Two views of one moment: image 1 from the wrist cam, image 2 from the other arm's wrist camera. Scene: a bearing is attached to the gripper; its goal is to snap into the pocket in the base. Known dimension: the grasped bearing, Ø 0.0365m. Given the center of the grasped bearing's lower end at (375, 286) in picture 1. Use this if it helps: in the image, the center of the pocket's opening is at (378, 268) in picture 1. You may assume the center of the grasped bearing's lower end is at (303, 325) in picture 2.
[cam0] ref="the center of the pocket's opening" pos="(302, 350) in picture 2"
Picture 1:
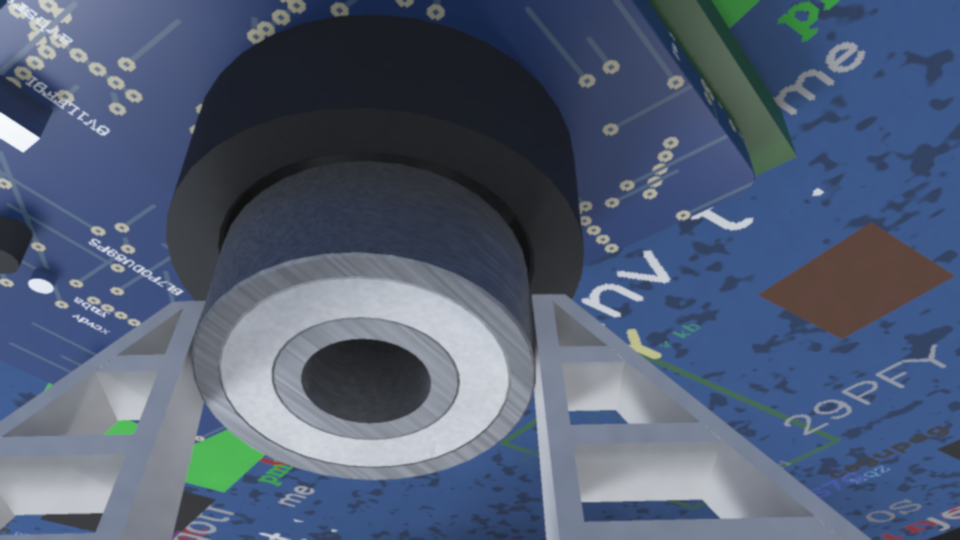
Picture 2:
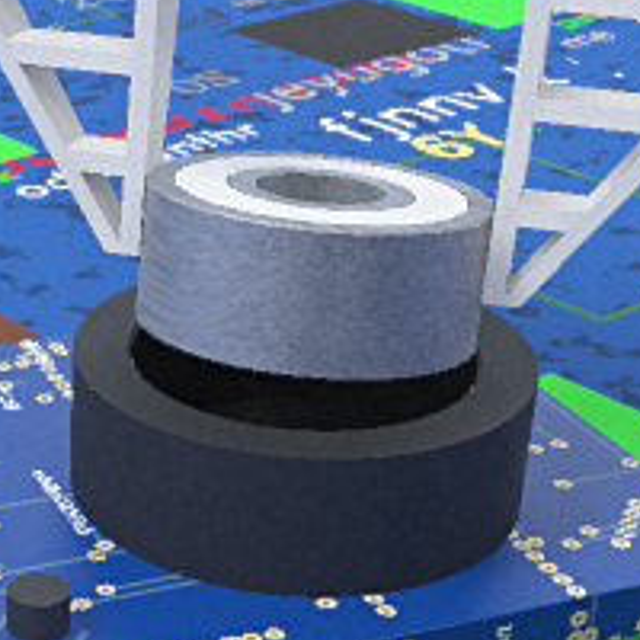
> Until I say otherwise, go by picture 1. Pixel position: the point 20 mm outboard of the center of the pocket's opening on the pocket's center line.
(365, 411)
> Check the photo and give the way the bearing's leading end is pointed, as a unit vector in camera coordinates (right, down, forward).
[-0.02, -0.67, 0.74]
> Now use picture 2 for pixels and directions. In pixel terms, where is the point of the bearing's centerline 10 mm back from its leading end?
(314, 235)
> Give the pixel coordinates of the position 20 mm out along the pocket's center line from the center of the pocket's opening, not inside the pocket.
(316, 176)
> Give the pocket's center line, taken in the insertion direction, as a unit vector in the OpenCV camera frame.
[0.01, 0.87, 0.49]
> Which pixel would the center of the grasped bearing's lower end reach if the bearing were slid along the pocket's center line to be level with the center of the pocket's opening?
(301, 350)
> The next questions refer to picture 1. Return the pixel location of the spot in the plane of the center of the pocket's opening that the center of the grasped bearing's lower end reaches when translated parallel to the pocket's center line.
(377, 267)
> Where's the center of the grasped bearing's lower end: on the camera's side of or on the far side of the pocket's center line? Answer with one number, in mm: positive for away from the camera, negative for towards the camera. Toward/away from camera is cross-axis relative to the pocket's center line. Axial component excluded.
0.0
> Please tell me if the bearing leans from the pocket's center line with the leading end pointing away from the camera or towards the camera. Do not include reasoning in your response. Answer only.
away
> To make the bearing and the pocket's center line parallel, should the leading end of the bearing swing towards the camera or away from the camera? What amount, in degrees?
8.5° towards
